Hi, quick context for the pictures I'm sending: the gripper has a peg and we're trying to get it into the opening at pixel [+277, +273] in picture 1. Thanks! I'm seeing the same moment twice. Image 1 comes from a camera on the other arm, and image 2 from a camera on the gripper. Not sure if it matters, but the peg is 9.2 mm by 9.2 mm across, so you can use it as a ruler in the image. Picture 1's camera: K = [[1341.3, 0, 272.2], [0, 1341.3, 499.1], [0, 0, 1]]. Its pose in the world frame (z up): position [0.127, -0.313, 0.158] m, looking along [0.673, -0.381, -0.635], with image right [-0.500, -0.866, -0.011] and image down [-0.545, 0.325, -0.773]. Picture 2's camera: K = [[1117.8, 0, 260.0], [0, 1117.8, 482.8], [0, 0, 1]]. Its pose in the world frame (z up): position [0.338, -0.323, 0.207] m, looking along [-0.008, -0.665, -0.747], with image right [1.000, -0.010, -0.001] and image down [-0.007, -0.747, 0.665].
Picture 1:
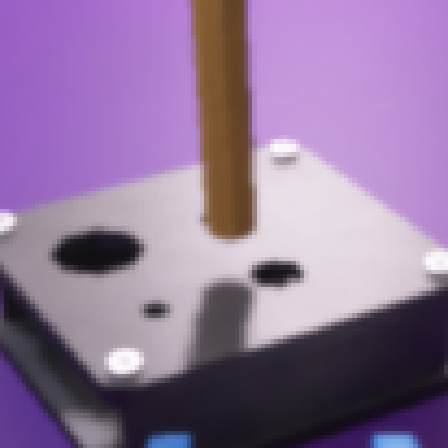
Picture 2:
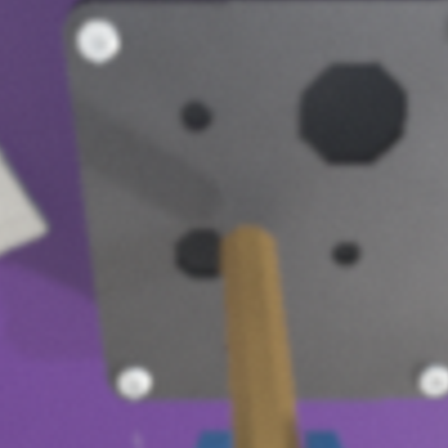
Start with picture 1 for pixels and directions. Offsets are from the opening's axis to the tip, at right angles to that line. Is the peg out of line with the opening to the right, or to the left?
left
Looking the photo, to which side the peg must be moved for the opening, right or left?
Right
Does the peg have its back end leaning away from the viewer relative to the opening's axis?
Yes
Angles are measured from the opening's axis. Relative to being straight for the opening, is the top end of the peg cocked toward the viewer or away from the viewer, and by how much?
Away from the viewer, 3°
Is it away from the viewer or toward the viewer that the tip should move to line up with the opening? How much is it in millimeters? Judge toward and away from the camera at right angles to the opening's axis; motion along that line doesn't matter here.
Toward, 4.9 mm
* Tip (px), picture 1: [232, 231]
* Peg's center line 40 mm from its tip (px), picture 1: [219, 22]
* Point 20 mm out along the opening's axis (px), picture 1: [276, 178]
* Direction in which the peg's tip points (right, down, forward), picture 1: [0.04, 0.80, 0.59]
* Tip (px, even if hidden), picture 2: [248, 248]
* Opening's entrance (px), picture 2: [203, 255]
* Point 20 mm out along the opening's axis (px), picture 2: [198, 315]
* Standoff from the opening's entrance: 6.7 mm
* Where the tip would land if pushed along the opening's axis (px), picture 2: [248, 229]
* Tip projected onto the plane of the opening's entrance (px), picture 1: [233, 262]
